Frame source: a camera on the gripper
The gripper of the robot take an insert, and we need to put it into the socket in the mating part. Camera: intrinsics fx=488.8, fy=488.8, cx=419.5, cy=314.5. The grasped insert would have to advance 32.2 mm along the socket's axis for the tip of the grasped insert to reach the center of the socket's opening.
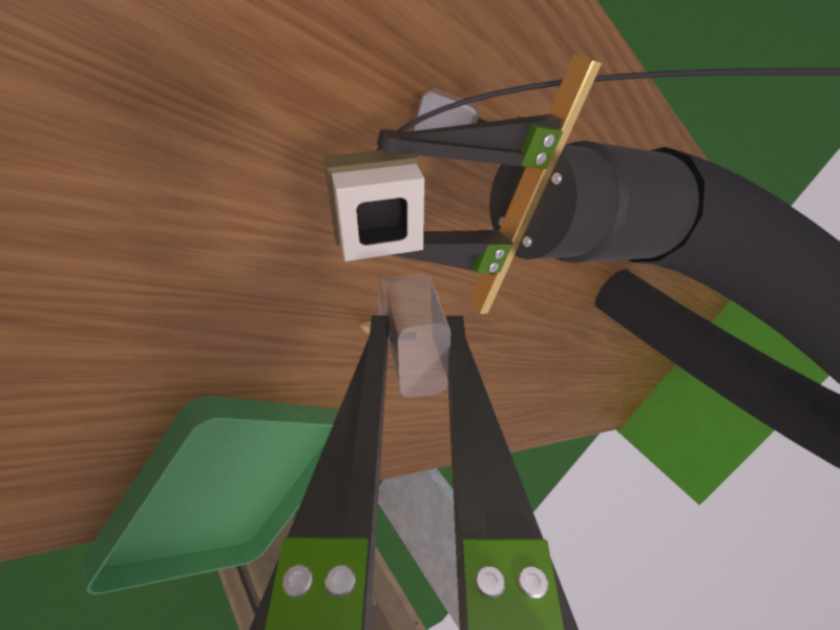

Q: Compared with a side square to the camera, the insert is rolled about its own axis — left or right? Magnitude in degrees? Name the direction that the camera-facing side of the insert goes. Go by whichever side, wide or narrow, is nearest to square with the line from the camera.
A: Right, 13°
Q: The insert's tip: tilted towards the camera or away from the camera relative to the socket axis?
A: Away
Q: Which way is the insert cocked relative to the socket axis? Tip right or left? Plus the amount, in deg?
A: Right, 1°
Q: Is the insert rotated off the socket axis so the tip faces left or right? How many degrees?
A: Right, 1°
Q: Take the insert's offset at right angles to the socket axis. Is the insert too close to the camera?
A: No.
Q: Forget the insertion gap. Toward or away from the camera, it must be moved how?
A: Toward the camera
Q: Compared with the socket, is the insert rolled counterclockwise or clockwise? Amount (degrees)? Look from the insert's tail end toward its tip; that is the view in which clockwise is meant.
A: Clockwise, 1°
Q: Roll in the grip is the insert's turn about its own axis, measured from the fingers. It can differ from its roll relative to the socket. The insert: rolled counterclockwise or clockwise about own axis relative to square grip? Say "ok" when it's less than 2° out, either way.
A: ok
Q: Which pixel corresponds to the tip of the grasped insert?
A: (404, 296)
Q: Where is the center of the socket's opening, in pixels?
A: (382, 222)
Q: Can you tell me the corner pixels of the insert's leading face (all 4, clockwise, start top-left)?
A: (378, 278), (429, 272), (428, 314), (380, 319)
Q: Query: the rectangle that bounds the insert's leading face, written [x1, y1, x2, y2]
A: [378, 272, 429, 319]
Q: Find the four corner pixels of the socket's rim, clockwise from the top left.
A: (356, 203), (406, 197), (407, 239), (360, 246)
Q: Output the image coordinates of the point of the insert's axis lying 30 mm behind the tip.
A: (422, 354)
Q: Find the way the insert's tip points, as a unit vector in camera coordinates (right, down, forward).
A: [-0.20, -0.59, 0.78]
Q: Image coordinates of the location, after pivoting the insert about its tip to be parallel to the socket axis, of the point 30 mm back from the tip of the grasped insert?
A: (428, 363)
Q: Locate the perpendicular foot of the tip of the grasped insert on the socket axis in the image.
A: (403, 276)
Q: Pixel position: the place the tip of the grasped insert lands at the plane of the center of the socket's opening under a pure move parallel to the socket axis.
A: (384, 242)
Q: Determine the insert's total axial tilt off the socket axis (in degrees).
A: 8°
